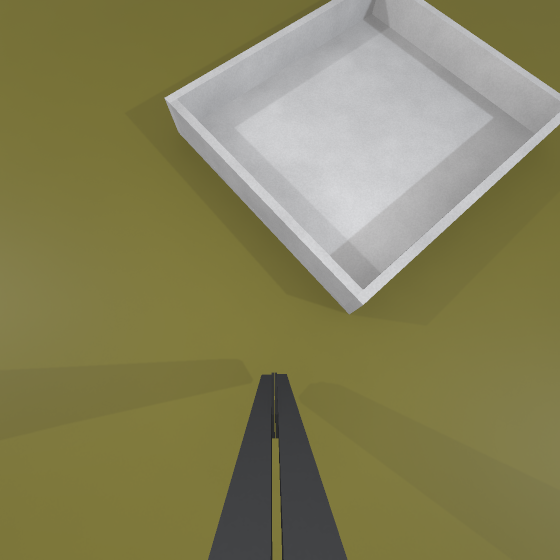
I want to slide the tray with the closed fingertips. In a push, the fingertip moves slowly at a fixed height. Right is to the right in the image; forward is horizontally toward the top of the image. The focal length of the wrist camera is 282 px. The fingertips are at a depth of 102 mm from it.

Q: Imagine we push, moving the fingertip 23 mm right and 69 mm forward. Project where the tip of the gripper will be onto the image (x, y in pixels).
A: [328, 214]

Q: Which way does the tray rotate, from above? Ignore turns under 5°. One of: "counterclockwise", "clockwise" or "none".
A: none

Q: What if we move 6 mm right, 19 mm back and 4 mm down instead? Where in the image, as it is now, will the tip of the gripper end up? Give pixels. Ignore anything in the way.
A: [291, 438]

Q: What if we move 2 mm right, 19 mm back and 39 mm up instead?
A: [283, 488]

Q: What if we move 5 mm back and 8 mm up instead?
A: [274, 401]
